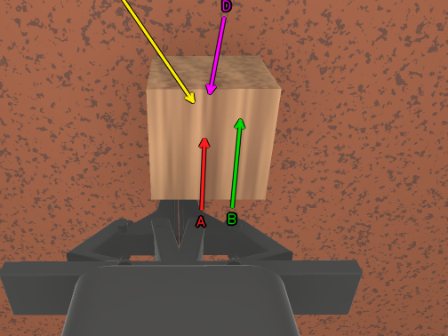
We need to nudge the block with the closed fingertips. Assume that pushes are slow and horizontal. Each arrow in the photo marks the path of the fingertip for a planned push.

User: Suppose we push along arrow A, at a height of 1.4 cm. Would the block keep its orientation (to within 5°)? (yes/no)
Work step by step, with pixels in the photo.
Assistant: The push goes from [201, 209] to [204, 139].
In the photo, it goes mostly up.
The center of mass is at [206, 125].
The push's line passes through the center of mass.
Pushing up, through the center of mass, slides it with almost no turn.
Answer: yes
